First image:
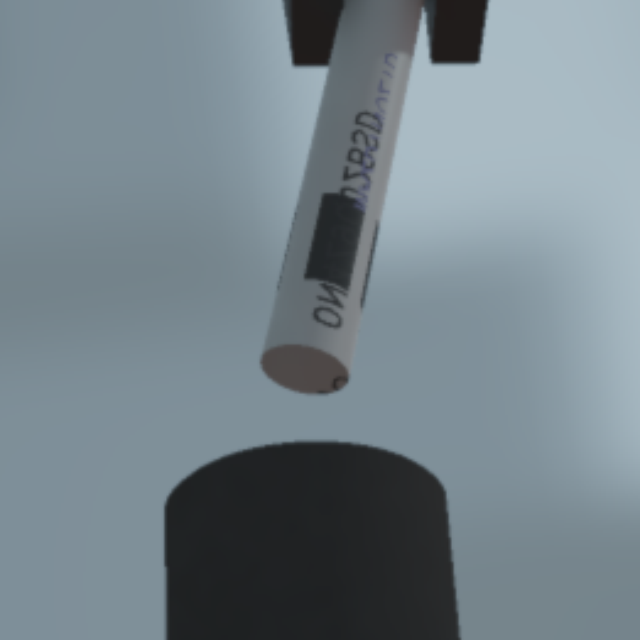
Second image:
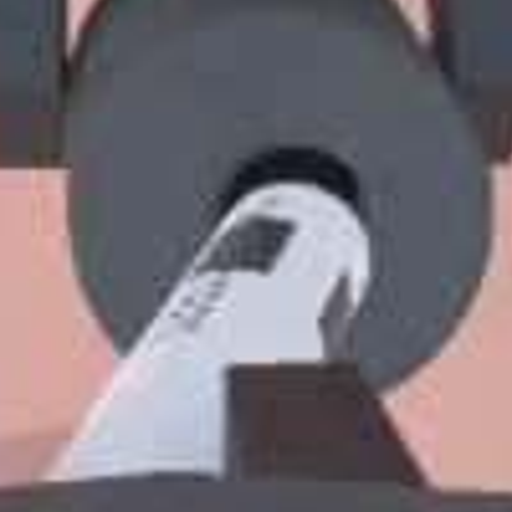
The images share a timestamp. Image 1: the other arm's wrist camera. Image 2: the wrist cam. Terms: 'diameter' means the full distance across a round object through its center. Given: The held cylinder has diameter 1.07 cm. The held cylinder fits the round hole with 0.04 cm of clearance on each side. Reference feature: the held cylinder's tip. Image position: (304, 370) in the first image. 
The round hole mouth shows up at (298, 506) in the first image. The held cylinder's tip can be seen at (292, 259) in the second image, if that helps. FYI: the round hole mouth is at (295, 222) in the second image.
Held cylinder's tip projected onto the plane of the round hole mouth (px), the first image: (312, 499)
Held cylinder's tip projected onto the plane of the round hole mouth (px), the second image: (275, 201)
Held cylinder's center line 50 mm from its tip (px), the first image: (372, 55)
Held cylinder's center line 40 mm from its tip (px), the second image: (184, 445)

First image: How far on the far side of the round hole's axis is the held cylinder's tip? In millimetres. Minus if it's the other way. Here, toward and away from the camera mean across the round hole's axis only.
-1.7

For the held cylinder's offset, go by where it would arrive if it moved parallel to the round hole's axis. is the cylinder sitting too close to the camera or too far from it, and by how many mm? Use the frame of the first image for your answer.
too close to the camera, 1.7 mm
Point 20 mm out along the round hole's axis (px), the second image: (318, 293)

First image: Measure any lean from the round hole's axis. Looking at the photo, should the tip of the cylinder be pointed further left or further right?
It should be pointed further right.
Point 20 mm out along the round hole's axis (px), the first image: (291, 357)

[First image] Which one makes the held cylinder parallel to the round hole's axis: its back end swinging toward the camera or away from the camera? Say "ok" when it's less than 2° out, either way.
ok
